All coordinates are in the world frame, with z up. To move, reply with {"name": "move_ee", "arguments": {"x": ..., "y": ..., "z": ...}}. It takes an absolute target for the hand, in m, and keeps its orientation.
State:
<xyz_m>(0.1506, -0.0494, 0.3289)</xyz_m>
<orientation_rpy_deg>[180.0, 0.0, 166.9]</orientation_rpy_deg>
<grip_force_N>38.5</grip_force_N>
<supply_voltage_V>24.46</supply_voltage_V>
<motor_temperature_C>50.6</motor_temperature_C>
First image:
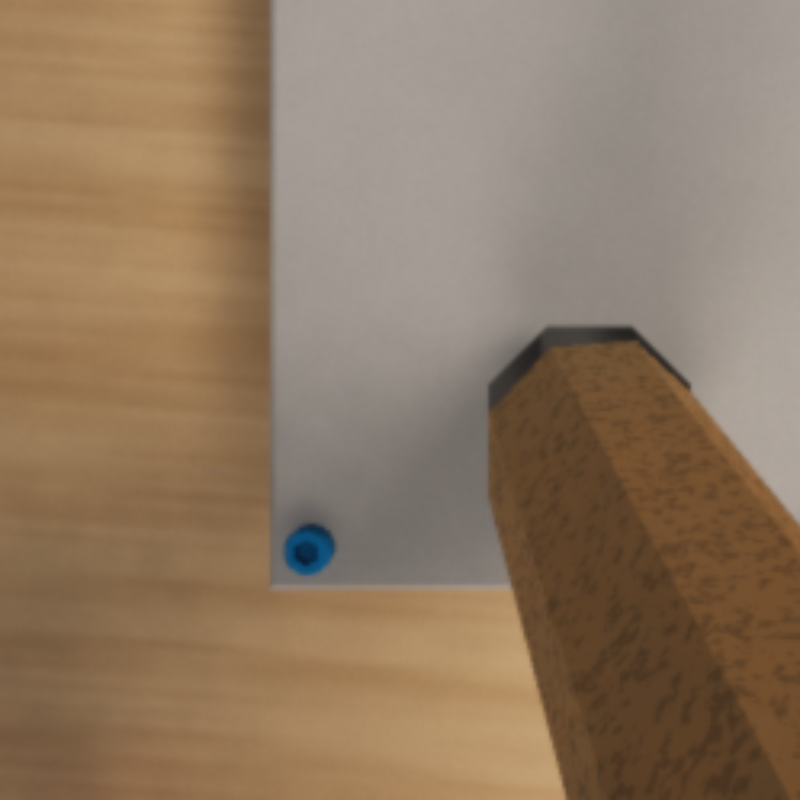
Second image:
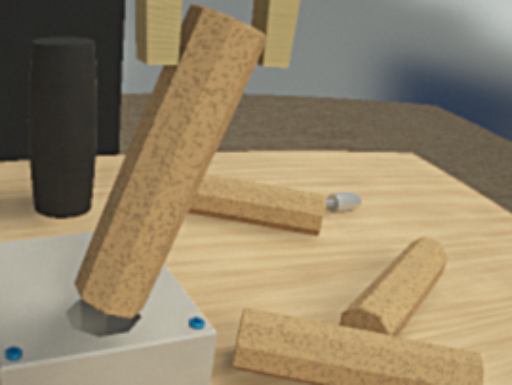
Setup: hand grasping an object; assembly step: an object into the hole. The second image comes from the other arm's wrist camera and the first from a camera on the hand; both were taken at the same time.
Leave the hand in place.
{"name": "move_ee", "arguments": {"x": 0.1506, "y": -0.0494, "z": 0.3289}}
